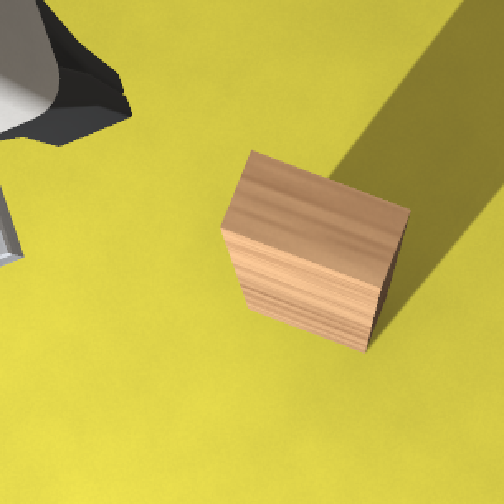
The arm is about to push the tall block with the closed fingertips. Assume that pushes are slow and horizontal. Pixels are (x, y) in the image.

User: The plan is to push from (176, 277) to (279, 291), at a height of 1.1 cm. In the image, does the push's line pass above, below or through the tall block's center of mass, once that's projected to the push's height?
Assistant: Through it

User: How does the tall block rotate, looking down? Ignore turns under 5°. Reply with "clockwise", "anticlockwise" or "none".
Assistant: none
